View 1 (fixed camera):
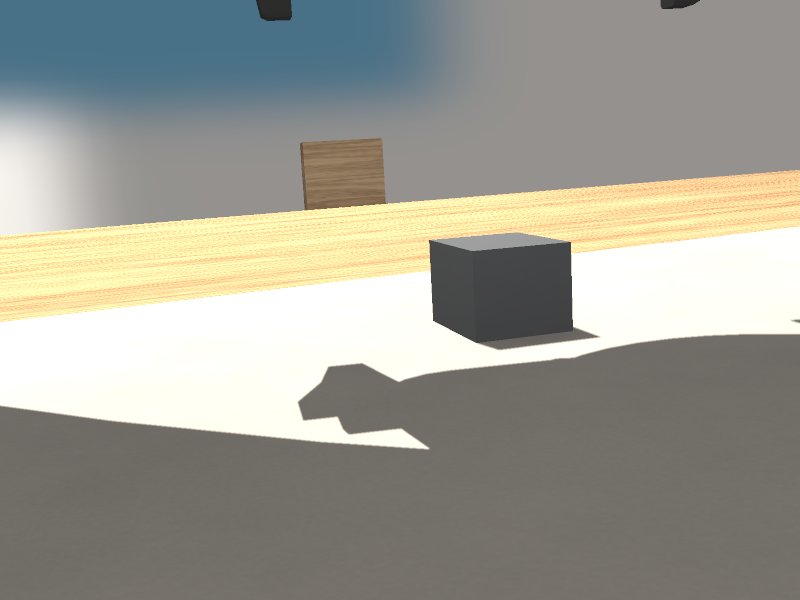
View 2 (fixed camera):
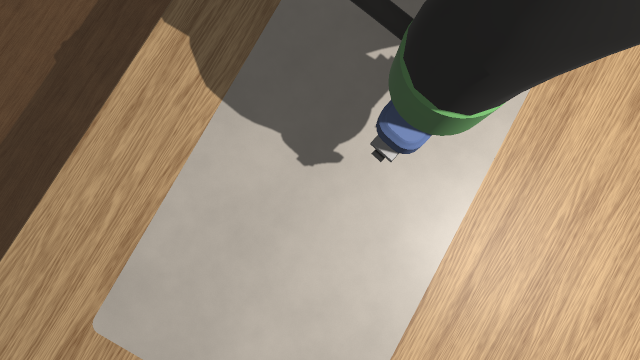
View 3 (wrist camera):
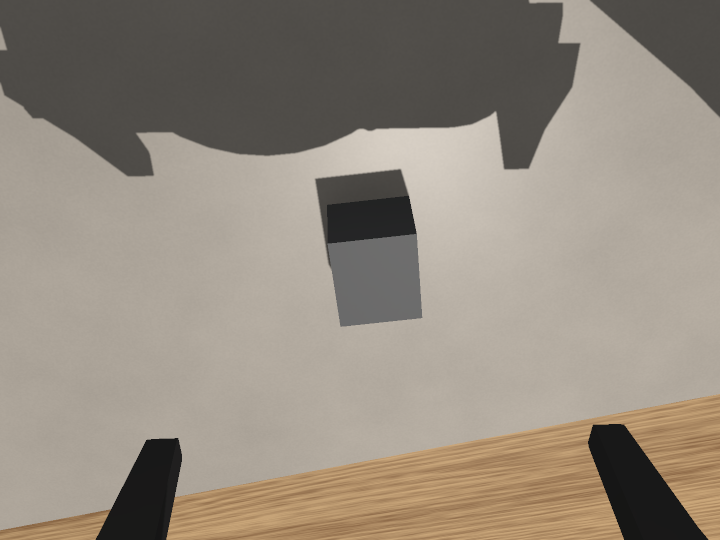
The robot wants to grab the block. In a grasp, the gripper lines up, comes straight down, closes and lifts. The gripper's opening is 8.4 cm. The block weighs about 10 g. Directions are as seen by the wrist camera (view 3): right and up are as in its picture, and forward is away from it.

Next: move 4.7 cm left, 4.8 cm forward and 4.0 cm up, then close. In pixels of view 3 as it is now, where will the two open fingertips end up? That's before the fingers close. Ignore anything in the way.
(50, 254) and (360, 247)

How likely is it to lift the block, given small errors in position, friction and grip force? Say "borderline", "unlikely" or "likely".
unlikely

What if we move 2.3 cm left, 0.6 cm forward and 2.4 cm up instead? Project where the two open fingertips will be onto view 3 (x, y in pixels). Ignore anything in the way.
(78, 326) and (474, 315)

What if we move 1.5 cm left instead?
(106, 446) and (518, 433)

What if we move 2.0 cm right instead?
(279, 446) and (687, 433)

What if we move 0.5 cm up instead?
(180, 423) and (590, 411)

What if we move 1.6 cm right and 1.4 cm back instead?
(246, 466) and (698, 450)

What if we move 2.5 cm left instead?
(54, 446) and (467, 433)
